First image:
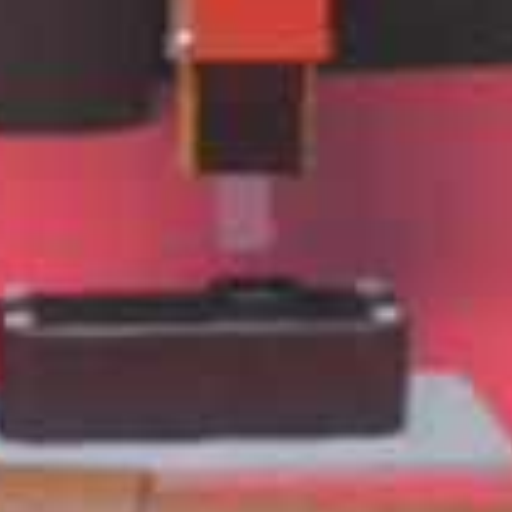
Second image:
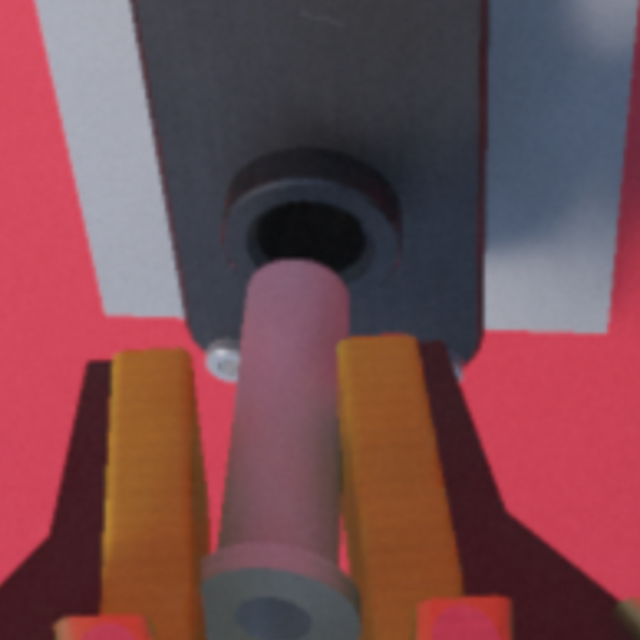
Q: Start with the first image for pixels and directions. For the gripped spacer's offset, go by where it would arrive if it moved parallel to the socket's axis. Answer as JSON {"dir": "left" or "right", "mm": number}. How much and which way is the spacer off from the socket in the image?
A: {"dir": "left", "mm": 2.2}
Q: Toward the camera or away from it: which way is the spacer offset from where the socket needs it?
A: Toward
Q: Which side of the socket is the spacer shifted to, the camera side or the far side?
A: The camera side, 0.9 mm.
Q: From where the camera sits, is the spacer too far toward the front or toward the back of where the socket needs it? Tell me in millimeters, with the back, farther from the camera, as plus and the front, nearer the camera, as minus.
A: -0.9 mm
